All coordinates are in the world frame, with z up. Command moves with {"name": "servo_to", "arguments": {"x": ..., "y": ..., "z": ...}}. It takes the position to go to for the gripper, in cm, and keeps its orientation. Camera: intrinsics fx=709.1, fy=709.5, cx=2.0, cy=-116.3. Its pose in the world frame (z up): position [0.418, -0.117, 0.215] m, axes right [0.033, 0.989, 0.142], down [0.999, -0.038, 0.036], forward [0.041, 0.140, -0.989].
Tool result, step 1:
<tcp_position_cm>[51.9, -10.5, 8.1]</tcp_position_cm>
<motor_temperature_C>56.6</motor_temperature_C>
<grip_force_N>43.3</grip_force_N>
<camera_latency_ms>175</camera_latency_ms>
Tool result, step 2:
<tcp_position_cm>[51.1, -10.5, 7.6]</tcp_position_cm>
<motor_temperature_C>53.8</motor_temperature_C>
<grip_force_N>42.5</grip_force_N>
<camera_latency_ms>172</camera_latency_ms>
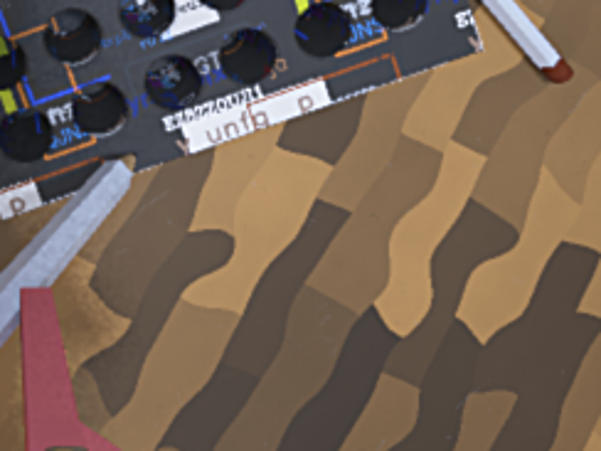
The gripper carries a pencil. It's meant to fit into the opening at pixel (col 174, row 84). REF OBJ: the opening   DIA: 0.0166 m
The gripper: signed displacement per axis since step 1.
[-0.8, 0.0, -0.5]
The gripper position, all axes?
[51.1, -10.5, 7.6]
